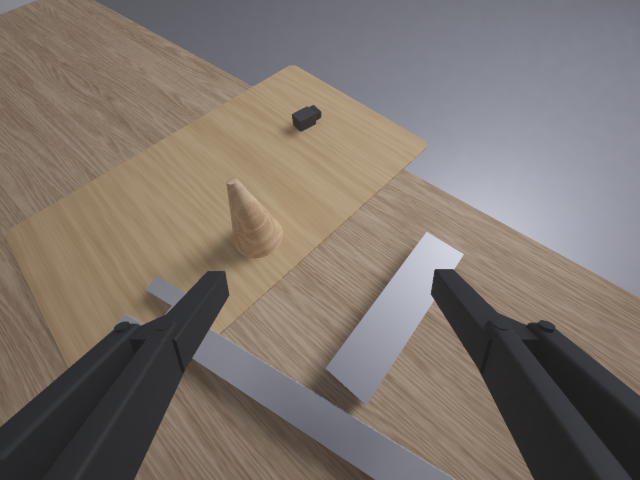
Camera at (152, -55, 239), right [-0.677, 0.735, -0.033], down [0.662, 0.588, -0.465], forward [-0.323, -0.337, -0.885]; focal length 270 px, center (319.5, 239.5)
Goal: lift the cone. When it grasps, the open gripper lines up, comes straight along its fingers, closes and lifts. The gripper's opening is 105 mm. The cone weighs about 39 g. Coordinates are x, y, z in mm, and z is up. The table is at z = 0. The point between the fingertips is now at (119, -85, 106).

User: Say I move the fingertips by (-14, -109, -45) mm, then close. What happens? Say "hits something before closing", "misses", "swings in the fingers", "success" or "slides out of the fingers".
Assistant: success

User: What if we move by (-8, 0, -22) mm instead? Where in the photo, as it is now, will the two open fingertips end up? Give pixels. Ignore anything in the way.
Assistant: (250, 286) and (426, 285)

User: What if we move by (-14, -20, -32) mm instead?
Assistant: (241, 264) and (400, 262)
